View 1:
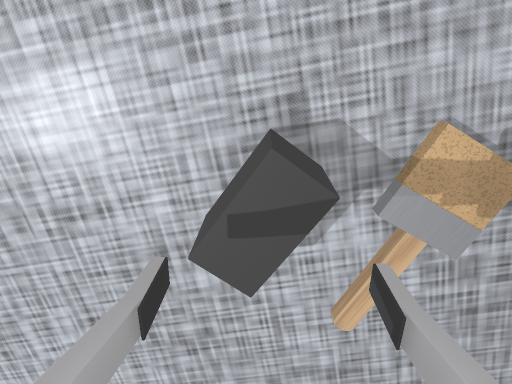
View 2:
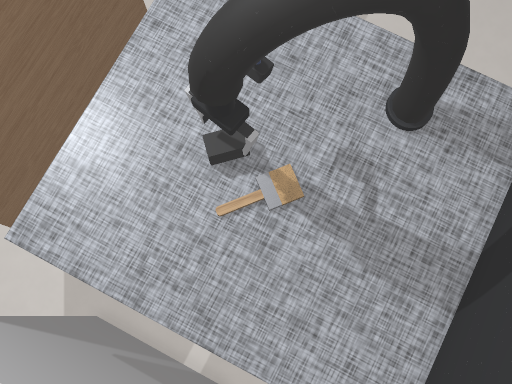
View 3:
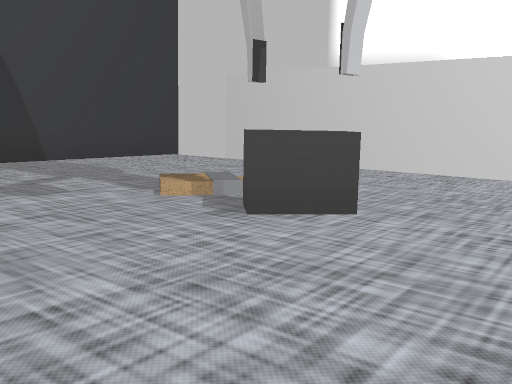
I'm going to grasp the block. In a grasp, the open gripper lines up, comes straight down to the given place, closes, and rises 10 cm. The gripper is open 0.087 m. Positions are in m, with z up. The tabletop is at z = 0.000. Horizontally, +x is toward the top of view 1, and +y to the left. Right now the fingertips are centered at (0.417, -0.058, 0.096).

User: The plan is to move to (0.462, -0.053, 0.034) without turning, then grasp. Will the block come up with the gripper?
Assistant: No

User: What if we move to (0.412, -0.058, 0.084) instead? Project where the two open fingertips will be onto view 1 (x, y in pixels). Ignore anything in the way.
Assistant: (176, 265) and (361, 270)

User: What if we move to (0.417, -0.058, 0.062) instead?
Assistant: (186, 233) and (351, 238)

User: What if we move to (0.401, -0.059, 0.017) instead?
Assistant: (204, 222) and (333, 226)

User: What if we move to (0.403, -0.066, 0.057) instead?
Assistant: (204, 252) and (360, 256)
